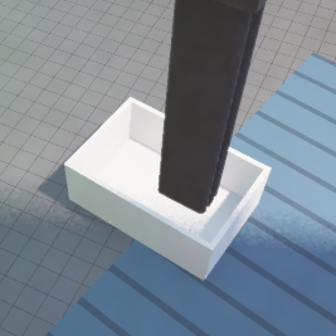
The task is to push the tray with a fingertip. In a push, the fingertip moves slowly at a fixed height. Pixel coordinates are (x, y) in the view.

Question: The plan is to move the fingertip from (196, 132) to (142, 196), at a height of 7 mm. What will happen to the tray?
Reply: It slides, and turns counterclockwise by about 20° (seen from above).
